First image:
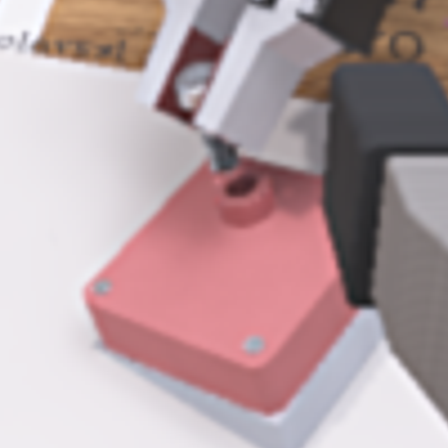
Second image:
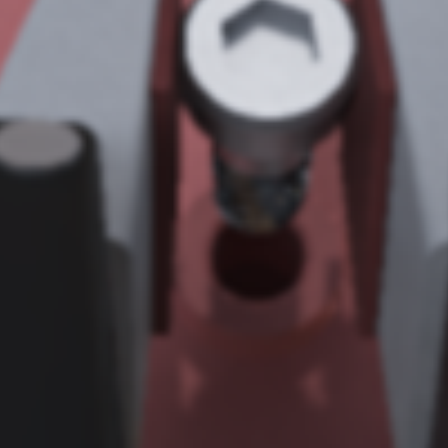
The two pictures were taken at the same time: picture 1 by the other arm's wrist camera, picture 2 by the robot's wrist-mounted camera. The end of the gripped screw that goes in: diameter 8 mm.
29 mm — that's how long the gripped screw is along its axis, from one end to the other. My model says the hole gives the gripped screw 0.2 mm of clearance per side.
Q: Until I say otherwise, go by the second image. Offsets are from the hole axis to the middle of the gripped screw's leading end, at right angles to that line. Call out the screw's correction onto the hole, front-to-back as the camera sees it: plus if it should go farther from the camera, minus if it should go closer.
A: -2.8 mm
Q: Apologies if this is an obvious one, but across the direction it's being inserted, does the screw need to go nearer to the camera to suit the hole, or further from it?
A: nearer
